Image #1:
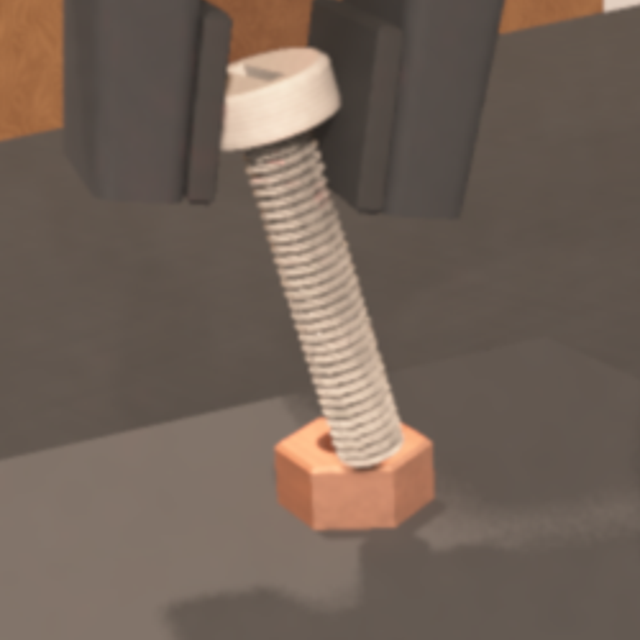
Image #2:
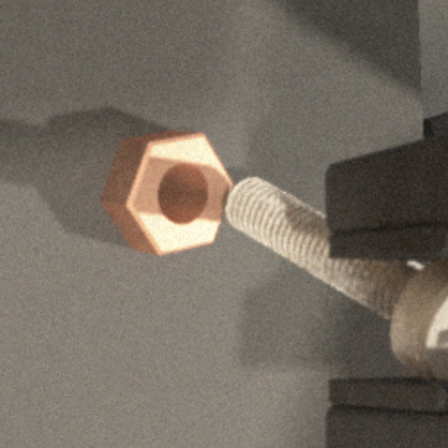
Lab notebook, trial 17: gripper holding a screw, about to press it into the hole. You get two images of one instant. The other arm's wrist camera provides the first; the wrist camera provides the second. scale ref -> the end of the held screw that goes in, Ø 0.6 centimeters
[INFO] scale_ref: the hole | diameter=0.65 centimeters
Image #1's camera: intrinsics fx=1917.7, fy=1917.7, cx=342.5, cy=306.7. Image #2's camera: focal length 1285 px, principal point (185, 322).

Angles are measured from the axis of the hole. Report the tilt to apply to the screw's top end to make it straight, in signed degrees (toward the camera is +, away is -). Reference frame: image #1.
-5°
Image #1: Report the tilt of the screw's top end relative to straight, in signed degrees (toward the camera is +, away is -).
+5°
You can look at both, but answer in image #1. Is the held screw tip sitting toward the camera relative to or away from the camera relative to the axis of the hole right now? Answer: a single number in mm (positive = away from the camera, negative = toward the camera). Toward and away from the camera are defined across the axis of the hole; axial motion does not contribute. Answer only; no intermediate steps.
-6.9
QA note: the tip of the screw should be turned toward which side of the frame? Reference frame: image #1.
Left
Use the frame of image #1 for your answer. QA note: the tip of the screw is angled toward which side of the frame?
Right
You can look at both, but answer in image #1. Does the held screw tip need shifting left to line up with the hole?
yes
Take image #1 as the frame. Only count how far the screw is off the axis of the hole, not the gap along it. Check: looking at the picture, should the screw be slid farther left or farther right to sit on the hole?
Farther left
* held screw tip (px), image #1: (371, 449)
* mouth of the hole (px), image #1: (353, 441)
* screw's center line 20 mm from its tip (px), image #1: (305, 233)
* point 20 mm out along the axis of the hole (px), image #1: (343, 219)
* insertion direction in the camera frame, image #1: [0.04, 0.95, 0.31]
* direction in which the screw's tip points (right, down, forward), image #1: [0.27, 0.89, 0.37]
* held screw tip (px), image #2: (247, 202)
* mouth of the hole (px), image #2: (183, 194)
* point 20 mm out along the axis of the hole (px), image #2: (307, 212)
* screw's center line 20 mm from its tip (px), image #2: (368, 272)
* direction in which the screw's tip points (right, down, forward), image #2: [-0.55, -0.40, 0.74]
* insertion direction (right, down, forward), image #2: [-0.58, -0.17, 0.80]
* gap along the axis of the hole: 1.9 mm
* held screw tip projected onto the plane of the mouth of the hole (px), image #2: (236, 201)
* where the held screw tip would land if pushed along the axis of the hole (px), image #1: (372, 471)
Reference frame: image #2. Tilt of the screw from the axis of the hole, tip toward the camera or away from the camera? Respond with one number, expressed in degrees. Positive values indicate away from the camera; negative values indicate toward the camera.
-2
